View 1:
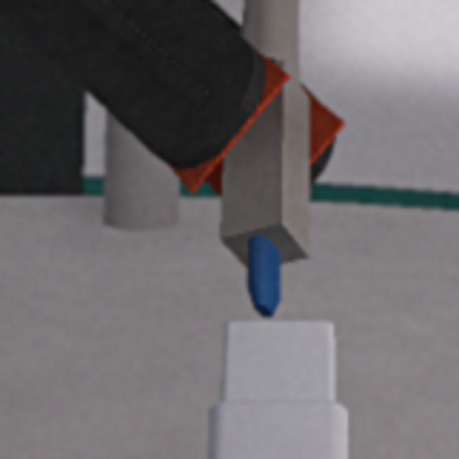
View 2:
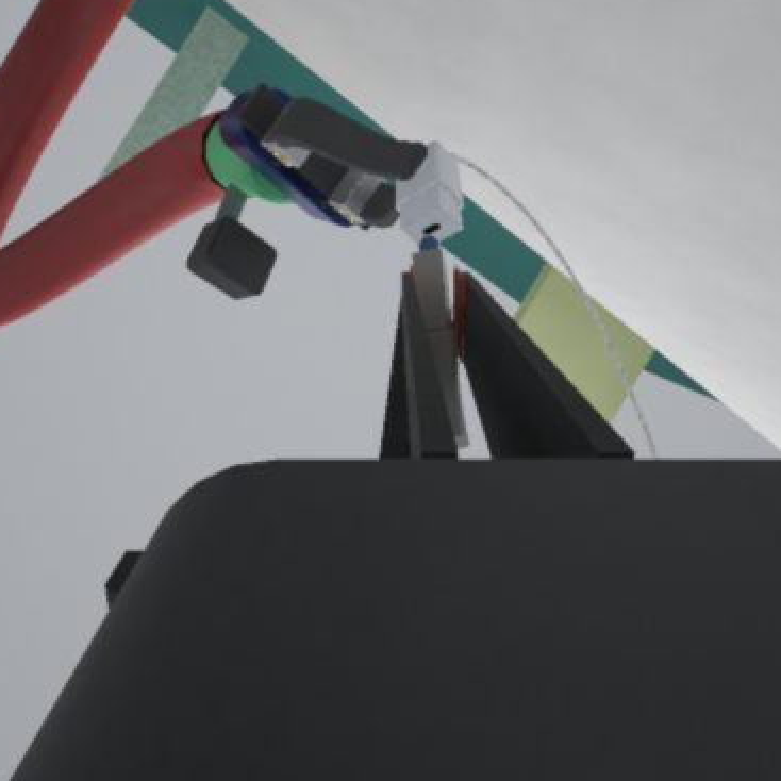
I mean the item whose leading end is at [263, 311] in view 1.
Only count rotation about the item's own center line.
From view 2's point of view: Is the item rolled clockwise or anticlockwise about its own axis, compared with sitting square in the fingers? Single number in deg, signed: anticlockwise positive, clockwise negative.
16

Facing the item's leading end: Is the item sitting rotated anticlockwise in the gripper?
No
